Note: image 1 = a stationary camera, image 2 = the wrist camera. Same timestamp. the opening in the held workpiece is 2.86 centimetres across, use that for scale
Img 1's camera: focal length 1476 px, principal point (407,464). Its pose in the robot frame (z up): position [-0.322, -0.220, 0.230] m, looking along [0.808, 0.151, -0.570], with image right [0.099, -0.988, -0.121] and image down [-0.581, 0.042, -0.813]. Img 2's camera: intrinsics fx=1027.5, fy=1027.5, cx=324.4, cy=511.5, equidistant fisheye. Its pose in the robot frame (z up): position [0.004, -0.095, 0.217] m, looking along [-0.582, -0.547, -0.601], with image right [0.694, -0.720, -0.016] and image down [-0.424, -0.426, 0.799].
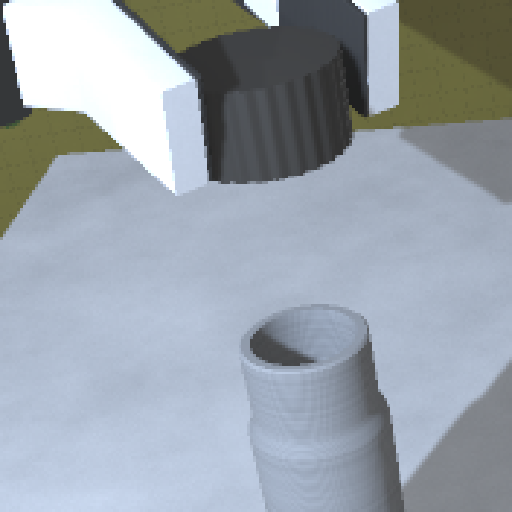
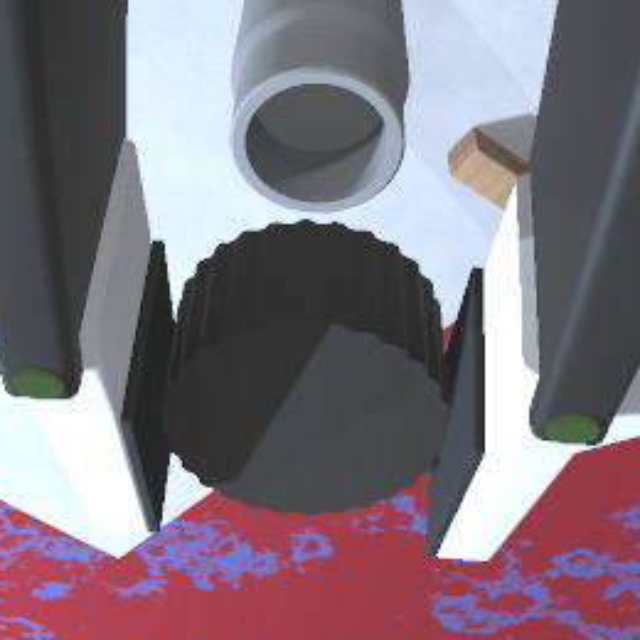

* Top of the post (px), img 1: (303,336)
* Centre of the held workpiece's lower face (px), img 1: (267,146)
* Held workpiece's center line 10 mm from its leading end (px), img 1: (258,96)
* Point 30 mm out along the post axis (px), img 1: (278,203)
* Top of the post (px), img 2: (317,145)
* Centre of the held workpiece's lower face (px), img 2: (309,324)
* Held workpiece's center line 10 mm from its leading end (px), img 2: (307,381)
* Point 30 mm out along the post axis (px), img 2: (312,265)
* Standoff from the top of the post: 42 mm
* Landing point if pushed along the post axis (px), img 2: (316,145)
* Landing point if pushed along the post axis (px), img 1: (303,336)
